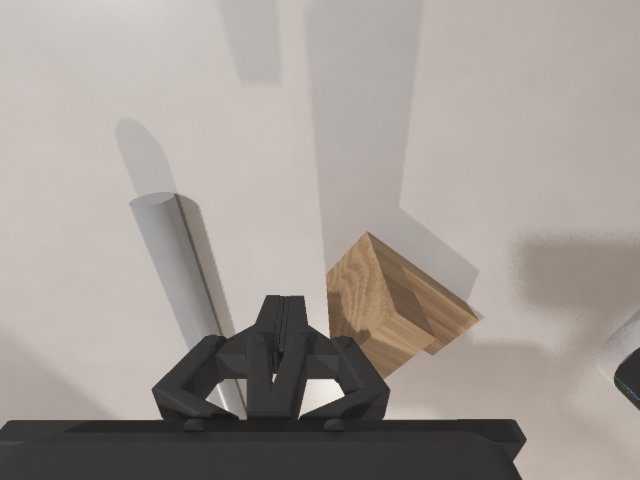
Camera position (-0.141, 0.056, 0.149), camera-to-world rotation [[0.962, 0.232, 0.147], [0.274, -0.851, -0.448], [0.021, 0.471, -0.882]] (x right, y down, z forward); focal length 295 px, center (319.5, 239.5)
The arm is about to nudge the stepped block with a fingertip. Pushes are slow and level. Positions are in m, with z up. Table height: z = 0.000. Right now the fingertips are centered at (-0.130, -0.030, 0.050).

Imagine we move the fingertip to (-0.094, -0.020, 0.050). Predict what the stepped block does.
It slides, and turns clockwise by about 20° (seen from above).

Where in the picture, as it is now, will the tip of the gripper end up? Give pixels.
(372, 306)

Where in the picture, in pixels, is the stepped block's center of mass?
(390, 302)

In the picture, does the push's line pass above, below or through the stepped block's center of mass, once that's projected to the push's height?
Above it

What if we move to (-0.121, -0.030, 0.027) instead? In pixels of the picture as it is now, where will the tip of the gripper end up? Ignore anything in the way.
(307, 280)

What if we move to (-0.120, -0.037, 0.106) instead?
(296, 467)

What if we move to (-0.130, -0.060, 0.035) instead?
(274, 331)

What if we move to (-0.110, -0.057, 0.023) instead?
(313, 318)

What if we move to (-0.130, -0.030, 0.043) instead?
(286, 296)

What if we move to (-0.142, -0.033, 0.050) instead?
(256, 307)

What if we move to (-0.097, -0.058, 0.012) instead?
(334, 311)
